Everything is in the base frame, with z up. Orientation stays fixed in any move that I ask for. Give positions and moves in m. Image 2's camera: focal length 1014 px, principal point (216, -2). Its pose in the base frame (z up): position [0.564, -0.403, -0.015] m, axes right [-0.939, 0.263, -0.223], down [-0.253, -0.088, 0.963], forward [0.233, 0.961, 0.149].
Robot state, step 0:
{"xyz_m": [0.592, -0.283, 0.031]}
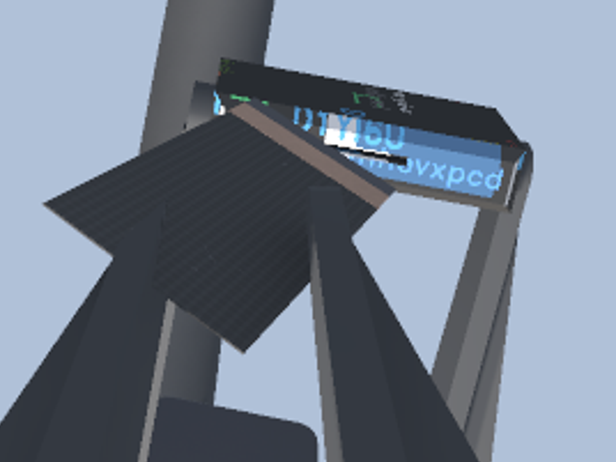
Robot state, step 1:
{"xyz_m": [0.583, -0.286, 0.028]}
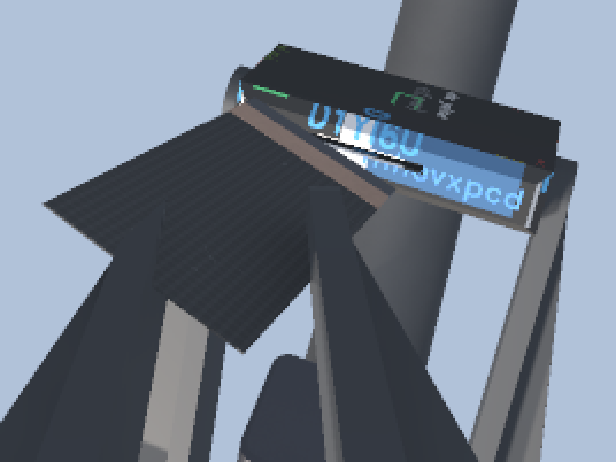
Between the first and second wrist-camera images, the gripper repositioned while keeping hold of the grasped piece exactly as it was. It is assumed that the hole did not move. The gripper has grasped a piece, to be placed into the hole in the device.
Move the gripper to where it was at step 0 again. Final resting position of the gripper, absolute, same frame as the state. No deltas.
[0.592, -0.283, 0.031]
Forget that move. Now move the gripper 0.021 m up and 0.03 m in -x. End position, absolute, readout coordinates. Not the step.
[0.553, -0.286, 0.049]
